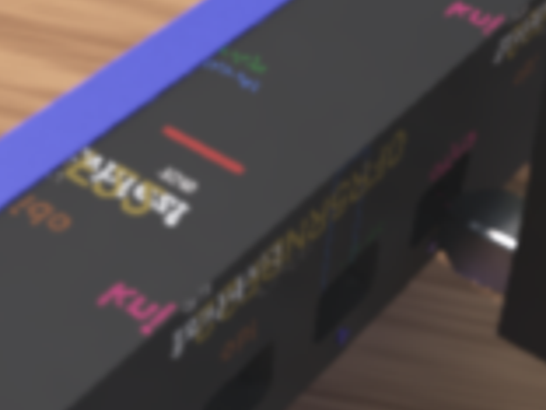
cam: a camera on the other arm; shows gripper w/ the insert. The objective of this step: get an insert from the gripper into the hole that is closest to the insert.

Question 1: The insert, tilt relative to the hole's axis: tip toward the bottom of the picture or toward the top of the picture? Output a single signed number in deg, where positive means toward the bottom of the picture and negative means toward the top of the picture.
1.2

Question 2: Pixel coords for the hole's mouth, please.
(440, 199)

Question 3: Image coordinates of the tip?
(449, 215)

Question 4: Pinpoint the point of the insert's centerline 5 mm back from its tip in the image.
(485, 233)

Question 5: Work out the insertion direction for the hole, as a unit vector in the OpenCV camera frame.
[-0.79, -0.48, 0.38]

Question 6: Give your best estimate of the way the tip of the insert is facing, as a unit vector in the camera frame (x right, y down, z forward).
[-0.83, -0.46, 0.31]

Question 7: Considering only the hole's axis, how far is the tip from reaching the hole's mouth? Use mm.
1.4 mm

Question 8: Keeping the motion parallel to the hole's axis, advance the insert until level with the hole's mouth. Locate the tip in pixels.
(439, 210)
